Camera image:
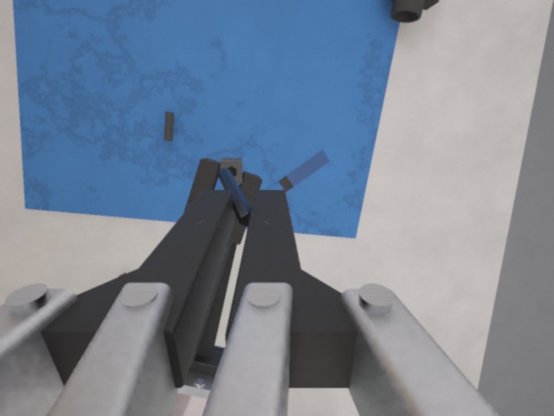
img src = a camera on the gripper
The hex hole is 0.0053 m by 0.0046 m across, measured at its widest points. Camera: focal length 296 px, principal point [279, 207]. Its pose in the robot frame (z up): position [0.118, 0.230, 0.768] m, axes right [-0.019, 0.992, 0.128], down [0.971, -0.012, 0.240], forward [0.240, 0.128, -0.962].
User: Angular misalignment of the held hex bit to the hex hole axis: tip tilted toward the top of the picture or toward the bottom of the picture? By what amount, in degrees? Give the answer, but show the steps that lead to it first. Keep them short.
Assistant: Tip at [224, 173]
30 mm back along its center line: [242, 209]
If it were straight, that would be at [218, 185]
The difference has a component of 25.9 px toward the bottom of the picture
At about 3.54 px/mm, that's 25.9 / 3.54 = 7.3 mm
Its tail end leans asin(7.3 / 30) = 14° that way, so its tip points toward the top of the picture
Answer: 14 degrees up

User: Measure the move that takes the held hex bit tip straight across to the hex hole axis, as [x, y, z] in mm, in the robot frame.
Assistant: [1.4, 2.1, 0.0]

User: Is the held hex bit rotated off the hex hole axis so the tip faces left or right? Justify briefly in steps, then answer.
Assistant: Tip at [224, 173]
30 mm back along its center line: [242, 209]
If it were straight, that would be at [218, 185]
The difference has a component of 23.0 px right
At about 3.64 px/mm, that's 23.0 / 3.64 = 6.3 mm
Its tail end leans asin(6.3 / 30) = 12° that way, so its tip points left
Answer: left

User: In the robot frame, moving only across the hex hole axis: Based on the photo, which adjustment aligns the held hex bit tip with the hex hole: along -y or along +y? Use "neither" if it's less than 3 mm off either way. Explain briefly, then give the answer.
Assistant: Move right ≈ 2.1 mm, along [-0.02, 1.00, 0.00]
Move toward the bottom of the picture ≈ 1.4 mm, along [1.00, 0.02, 0.02]
y: 2.1 × 1.0 + 1.4 × 0.02 = 2.1 mm
Answer: neither

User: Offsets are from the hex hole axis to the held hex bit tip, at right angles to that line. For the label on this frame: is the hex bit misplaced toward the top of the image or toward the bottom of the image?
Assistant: Top

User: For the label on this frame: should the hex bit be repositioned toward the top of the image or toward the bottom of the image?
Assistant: Bottom

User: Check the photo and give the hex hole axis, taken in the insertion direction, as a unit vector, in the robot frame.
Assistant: [0.02, 0.00, -1.00]

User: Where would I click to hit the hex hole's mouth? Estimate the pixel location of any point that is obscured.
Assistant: [231, 172]

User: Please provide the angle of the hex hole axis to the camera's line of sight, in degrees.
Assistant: 6

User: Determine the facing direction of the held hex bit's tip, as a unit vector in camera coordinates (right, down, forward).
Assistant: [-0.33, -0.44, 0.84]

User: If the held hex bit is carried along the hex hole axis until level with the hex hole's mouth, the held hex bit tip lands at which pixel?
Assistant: [226, 168]
